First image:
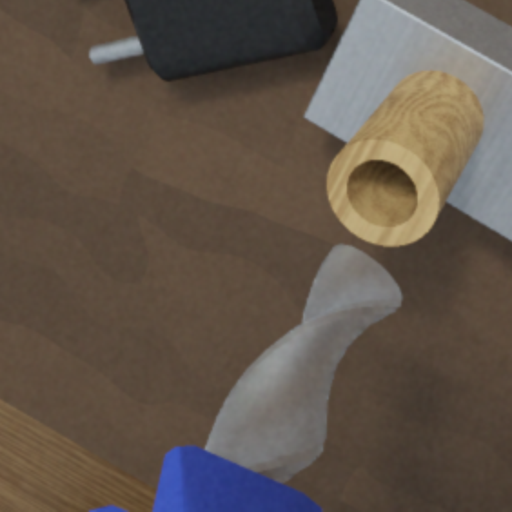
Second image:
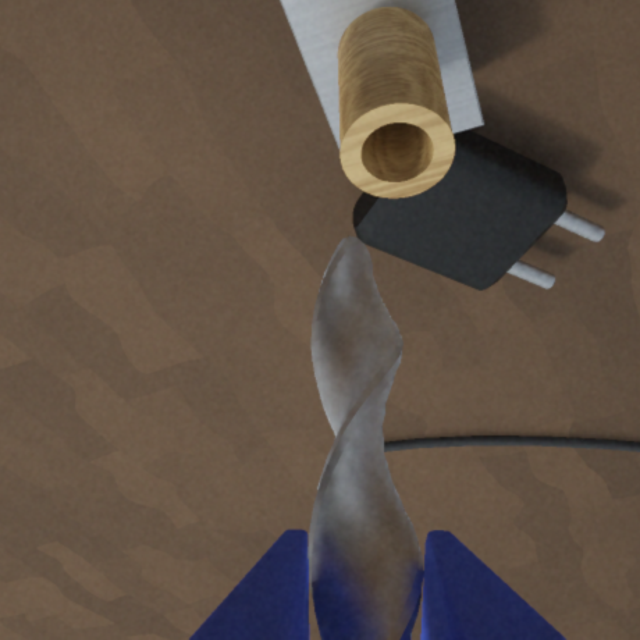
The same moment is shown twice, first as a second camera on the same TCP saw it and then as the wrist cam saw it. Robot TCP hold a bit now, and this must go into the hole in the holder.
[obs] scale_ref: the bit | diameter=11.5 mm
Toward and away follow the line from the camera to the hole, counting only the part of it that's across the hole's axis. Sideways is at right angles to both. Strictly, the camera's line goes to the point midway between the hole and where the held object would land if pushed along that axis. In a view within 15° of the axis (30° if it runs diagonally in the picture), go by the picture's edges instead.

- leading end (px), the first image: (367, 275)
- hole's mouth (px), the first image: (381, 193)
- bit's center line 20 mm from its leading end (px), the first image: (312, 363)
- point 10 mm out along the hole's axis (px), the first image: (361, 222)
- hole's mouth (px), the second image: (397, 153)
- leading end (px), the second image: (353, 267)
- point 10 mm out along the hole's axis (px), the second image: (401, 191)
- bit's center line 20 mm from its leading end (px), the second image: (358, 383)
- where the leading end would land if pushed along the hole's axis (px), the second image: (348, 140)
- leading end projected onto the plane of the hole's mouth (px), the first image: (427, 178)
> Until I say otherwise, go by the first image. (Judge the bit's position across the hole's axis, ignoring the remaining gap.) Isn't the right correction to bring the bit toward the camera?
No
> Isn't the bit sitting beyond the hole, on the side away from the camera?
No
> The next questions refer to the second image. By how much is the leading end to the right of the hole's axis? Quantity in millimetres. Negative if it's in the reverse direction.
-7.7
